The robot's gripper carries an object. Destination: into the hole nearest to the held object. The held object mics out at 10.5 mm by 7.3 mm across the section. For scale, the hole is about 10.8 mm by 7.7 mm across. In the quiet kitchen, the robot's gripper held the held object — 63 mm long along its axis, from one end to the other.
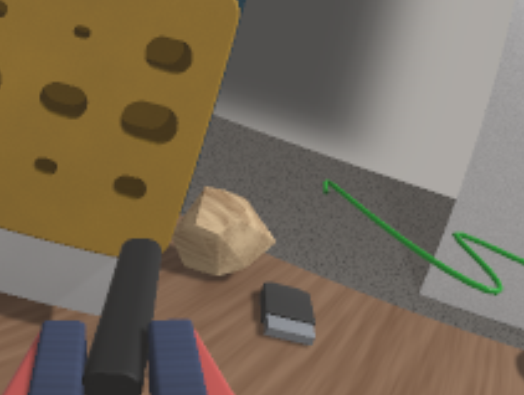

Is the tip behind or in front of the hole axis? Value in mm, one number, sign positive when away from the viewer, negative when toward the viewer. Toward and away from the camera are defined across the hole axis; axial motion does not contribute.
1

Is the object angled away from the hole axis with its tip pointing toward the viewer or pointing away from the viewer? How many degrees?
Away, 4 degrees

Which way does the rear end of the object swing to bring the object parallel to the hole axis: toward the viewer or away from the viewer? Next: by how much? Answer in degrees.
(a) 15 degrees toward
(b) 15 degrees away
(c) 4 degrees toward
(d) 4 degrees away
d

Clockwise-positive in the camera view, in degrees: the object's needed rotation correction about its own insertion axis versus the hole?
16°

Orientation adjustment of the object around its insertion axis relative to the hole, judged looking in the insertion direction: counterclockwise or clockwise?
clockwise

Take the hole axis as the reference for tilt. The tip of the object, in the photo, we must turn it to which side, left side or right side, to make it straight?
left

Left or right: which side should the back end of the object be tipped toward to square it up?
Right
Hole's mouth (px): (129, 187)
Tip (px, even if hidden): (141, 251)
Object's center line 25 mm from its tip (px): (132, 293)
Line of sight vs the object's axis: 23 degrees
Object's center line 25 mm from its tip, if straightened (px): (149, 298)
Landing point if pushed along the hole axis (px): (131, 191)
